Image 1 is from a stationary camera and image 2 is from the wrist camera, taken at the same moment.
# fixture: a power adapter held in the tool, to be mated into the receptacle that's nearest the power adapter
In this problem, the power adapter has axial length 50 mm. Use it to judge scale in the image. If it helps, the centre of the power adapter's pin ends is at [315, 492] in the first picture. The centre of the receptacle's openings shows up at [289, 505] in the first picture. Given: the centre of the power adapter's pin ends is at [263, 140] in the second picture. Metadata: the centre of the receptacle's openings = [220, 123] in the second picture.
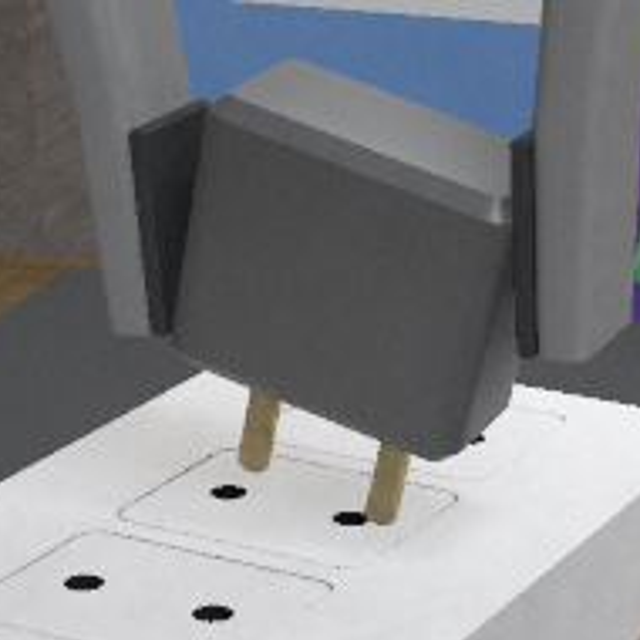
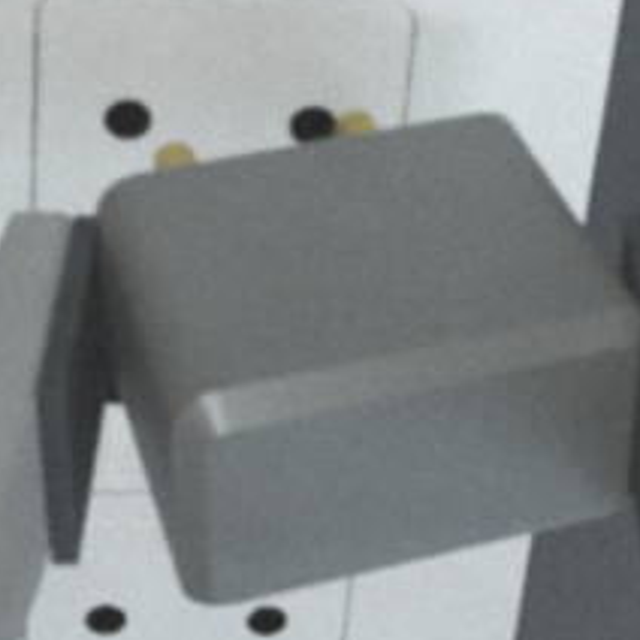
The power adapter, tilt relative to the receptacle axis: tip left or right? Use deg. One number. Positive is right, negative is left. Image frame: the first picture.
-11
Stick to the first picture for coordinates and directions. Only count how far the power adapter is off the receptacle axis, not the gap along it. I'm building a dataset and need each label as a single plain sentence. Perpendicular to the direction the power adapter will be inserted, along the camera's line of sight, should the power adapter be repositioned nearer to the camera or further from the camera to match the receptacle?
It should be repositioned further from the camera.
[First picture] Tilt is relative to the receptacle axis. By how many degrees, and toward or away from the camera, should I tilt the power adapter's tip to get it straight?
7 degrees, toward the camera.
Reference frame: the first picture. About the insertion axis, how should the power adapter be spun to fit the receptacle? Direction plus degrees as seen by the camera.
CW 5°
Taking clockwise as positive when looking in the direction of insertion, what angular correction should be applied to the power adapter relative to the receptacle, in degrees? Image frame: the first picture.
5°
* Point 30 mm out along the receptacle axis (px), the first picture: [285, 282]
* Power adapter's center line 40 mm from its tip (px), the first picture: [376, 204]
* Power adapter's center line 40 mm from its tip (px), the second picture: [387, 396]
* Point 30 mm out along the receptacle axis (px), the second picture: [226, 302]
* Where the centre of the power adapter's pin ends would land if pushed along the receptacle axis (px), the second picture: [262, 126]
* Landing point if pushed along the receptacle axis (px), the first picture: [316, 511]
